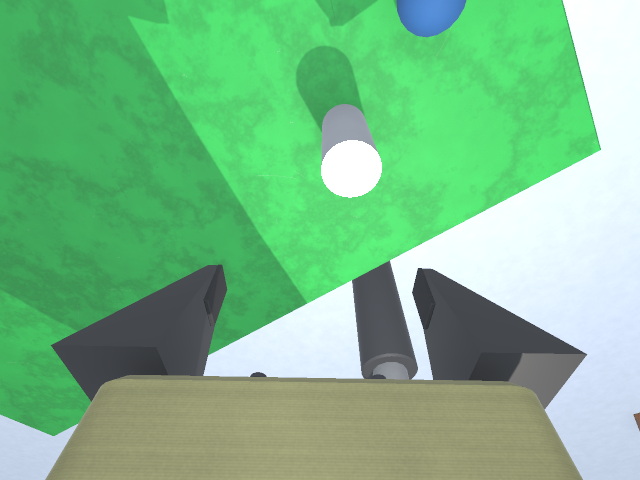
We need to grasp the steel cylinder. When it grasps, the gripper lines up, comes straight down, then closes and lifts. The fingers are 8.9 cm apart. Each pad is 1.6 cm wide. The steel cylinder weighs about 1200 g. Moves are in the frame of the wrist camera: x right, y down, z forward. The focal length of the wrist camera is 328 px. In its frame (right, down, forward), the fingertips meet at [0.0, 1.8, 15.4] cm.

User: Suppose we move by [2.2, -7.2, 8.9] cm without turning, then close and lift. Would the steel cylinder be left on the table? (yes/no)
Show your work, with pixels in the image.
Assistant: Open fingertips: [289, 166] and [409, 168]
Their height above the table: 9.9 cm
Way in: clear.
The fingers overlap it by 0.8 cm from their tips.
Width at the pads: 4.3 cm
Once gripped, the pads press on it head-on.
Weight: about 1200 g
Center of mass: [347, 145], 0.1 cm horizontally from the middle of where it's gripped
The pads can hold that.
Answer: no
